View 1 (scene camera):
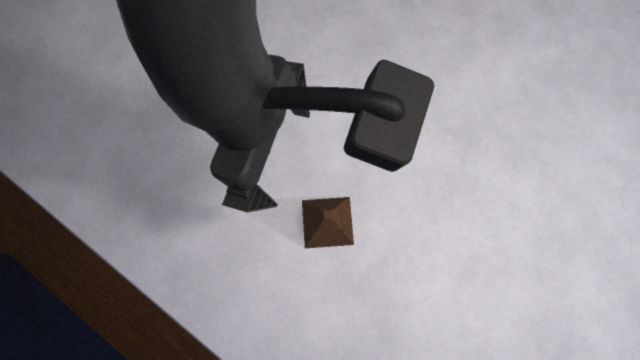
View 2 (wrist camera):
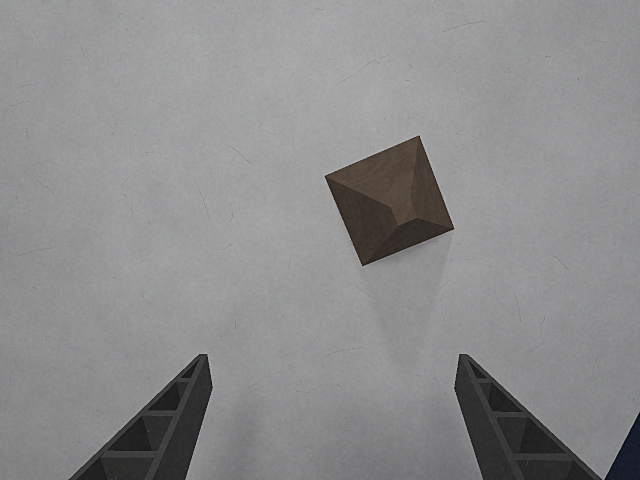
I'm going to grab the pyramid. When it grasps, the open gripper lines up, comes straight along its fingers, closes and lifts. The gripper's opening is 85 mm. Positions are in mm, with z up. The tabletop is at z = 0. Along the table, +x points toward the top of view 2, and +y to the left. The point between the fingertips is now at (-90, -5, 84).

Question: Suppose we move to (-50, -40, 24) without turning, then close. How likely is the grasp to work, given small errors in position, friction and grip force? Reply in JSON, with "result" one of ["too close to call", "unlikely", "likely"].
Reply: {"result": "too close to call"}

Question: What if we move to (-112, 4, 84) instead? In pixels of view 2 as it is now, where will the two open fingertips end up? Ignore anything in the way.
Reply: (189, 428) and (428, 429)
